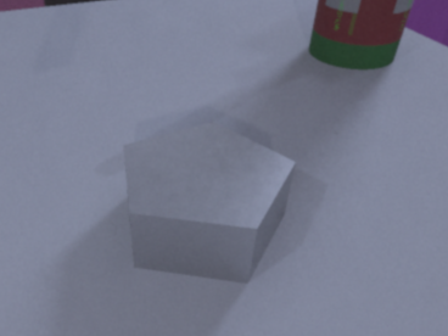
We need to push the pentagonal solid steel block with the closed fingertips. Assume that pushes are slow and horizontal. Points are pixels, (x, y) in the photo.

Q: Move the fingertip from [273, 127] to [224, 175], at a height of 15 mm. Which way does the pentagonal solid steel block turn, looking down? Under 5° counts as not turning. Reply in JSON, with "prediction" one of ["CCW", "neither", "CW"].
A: {"prediction": "neither"}
